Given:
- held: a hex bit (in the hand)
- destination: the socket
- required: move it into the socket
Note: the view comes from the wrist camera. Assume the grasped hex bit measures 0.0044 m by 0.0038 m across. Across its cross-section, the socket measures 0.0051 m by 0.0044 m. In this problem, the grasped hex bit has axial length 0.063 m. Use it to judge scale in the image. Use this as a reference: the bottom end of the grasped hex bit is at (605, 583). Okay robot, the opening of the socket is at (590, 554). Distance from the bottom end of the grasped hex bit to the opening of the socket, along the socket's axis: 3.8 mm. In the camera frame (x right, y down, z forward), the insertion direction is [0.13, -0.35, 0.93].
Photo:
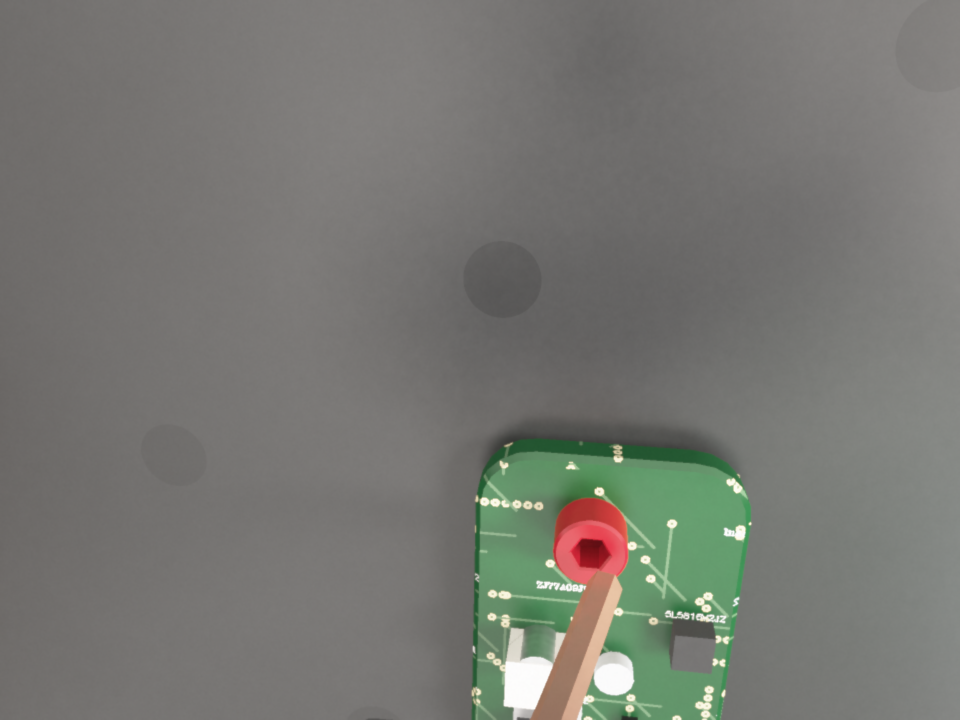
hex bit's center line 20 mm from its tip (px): (563, 694)
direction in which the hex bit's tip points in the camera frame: [0.35, -0.35, 0.87]
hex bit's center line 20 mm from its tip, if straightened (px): (607, 698)
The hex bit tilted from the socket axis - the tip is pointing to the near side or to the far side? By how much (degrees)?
0°
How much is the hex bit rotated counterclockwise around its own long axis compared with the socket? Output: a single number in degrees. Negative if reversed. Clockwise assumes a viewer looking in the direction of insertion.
-1
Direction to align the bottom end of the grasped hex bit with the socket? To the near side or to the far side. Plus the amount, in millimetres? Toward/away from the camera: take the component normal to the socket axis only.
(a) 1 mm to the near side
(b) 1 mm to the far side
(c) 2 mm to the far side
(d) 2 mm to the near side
d
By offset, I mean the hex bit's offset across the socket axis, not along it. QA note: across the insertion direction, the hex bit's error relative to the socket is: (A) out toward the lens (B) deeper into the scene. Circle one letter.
B
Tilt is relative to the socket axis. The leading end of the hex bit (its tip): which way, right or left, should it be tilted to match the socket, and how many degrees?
Left, 13°
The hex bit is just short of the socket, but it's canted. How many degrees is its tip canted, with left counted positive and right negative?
-13°
